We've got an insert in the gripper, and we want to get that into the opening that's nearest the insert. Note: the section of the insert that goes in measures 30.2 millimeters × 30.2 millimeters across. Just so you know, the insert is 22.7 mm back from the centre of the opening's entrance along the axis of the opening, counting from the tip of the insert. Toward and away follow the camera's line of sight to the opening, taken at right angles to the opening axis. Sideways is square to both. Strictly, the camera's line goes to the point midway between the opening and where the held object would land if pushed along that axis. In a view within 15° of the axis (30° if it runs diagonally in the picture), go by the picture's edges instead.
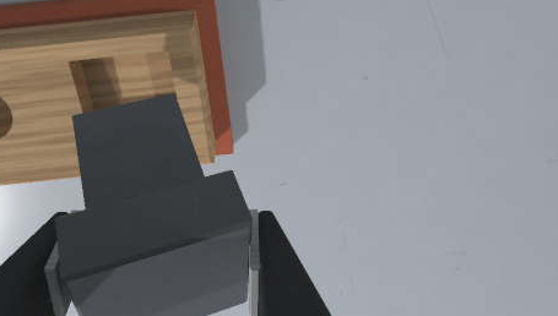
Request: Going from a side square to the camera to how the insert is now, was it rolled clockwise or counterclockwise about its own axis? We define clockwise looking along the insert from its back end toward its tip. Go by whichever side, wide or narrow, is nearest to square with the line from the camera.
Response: Clockwise
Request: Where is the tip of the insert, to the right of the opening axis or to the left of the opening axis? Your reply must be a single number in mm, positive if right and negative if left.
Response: 4.5
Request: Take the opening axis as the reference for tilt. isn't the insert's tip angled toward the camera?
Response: yes
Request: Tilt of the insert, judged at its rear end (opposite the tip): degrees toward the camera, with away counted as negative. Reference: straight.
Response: -9°
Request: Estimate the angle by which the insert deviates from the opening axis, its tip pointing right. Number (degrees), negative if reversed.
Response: -22
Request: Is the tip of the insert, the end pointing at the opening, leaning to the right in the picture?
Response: No
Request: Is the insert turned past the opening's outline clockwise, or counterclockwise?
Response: clockwise
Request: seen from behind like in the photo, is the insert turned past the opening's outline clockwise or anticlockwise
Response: clockwise
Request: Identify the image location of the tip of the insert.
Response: (131, 137)
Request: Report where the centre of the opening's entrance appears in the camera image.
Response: (128, 99)
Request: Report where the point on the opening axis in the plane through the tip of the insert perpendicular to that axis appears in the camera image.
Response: (116, 135)
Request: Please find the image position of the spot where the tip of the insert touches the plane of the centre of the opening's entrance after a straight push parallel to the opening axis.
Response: (141, 101)
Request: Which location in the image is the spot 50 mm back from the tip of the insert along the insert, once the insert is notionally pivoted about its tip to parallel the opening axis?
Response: (96, 259)
